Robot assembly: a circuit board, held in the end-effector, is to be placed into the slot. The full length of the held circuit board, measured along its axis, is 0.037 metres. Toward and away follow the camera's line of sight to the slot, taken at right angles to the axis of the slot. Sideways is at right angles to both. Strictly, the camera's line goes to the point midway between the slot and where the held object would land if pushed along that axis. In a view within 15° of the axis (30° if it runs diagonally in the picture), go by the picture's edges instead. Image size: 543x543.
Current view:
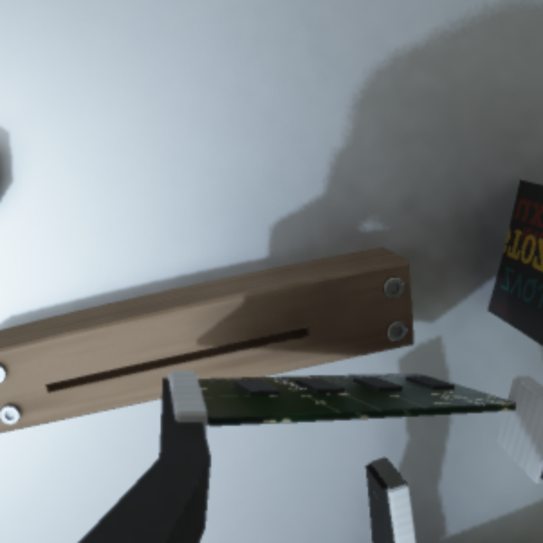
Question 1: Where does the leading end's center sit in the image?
(304, 379)
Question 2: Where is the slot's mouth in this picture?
(177, 359)
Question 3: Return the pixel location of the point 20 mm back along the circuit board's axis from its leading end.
(342, 395)
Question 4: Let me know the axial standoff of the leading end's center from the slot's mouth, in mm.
10.2
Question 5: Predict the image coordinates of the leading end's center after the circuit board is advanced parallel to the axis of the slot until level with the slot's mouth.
(294, 362)
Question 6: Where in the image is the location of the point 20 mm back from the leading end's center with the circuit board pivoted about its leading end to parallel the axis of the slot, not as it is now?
(329, 417)
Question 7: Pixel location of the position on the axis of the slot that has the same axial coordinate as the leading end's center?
(181, 376)
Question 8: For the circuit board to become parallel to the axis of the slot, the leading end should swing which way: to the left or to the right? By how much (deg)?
12° right
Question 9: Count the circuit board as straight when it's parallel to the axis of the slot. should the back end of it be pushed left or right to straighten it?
left
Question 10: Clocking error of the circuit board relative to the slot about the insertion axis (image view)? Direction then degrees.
CW 13 deg
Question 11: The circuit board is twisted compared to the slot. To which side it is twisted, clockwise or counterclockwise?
Clockwise
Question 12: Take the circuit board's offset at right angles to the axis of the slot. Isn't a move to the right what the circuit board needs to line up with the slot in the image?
No
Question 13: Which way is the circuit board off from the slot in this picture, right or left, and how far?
Right, 25.8 mm
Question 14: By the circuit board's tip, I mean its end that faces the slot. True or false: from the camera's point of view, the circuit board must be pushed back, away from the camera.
False
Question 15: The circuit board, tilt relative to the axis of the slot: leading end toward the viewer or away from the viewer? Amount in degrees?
9° away
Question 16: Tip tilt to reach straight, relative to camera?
9° toward the camera.
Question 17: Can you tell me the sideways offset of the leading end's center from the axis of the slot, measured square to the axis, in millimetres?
29.0
